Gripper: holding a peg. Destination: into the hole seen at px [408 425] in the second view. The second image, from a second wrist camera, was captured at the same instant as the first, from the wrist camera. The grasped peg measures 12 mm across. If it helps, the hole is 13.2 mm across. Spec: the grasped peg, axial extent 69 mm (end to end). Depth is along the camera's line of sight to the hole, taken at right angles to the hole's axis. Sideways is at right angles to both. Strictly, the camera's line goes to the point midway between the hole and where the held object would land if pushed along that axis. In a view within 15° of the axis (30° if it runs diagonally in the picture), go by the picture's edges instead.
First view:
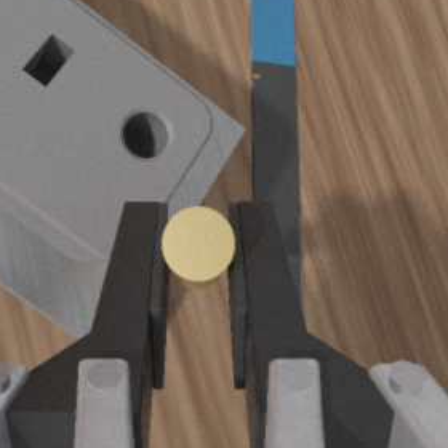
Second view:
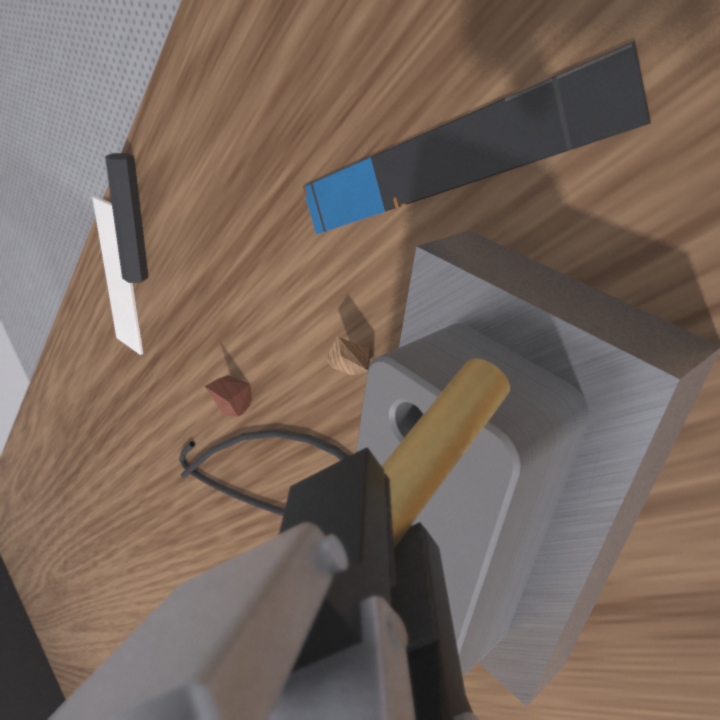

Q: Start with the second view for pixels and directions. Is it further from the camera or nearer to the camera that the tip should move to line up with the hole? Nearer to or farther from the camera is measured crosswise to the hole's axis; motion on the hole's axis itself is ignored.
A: Further
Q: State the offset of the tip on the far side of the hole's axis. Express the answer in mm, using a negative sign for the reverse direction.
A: -37.6
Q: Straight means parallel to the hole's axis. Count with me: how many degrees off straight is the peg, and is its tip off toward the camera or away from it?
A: 9 degrees, toward the camera.
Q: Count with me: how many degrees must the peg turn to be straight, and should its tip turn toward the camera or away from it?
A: 9 degrees, away from the camera.
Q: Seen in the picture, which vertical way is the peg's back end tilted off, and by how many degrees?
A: Down, 19°
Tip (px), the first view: [198, 265]
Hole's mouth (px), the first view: [147, 134]
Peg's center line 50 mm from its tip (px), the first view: [198, 251]
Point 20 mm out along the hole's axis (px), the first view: [170, 118]
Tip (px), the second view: [486, 378]
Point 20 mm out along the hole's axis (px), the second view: [356, 454]
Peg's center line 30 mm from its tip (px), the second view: [414, 471]
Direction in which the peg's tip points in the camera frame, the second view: [0.60, -0.63, 0.49]
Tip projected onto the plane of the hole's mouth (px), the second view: [496, 373]
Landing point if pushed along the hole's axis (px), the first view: [193, 265]
